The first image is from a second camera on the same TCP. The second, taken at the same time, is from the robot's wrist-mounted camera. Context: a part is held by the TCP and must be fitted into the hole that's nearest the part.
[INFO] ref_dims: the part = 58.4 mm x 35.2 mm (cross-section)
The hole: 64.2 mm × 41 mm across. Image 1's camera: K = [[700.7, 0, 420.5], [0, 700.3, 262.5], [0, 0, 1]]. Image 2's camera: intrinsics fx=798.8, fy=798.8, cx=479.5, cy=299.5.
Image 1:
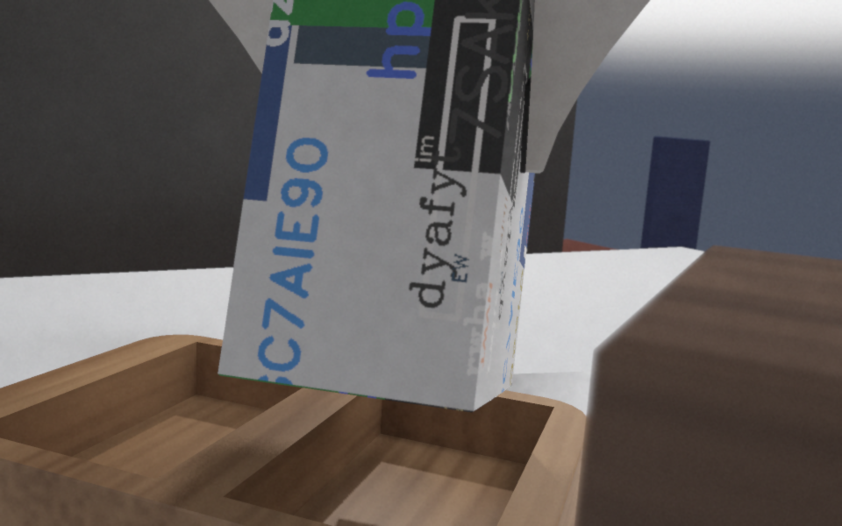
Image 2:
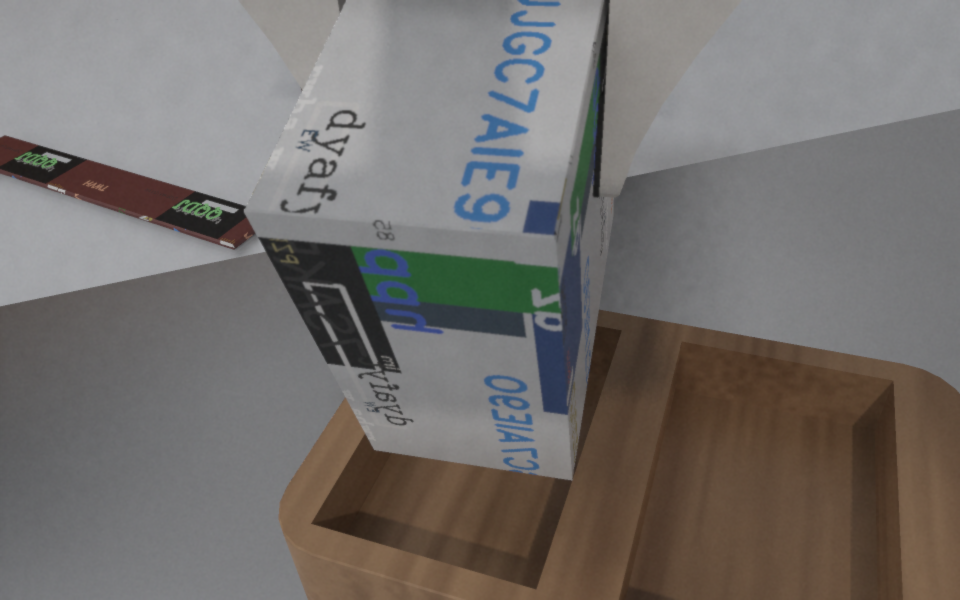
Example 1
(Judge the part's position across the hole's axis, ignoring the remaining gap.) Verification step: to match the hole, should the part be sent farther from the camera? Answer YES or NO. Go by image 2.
NO
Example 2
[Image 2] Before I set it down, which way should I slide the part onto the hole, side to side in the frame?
Left
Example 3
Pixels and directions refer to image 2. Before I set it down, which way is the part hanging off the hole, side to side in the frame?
Right
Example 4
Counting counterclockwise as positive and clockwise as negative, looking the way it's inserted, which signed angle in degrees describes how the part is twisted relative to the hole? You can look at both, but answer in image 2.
6°
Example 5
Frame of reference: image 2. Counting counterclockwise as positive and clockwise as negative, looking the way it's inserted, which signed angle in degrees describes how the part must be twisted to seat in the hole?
-6°
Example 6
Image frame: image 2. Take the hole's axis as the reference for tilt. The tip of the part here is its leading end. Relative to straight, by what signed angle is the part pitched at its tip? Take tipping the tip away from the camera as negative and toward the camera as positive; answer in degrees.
-15°
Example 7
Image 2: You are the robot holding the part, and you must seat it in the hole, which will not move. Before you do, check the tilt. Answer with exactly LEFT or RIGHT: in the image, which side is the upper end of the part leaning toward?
LEFT
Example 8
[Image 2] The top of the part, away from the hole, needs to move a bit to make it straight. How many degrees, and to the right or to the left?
4° to the right
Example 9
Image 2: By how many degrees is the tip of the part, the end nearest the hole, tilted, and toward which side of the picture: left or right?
4° to the right
